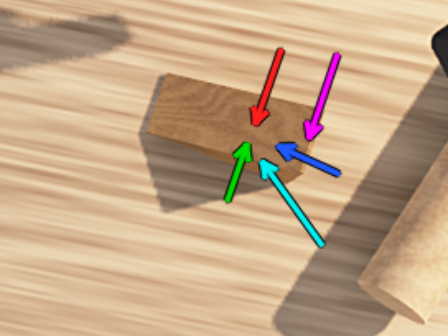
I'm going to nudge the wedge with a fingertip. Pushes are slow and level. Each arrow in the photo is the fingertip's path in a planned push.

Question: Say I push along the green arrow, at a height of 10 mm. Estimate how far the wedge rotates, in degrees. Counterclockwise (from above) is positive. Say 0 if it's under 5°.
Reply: 0
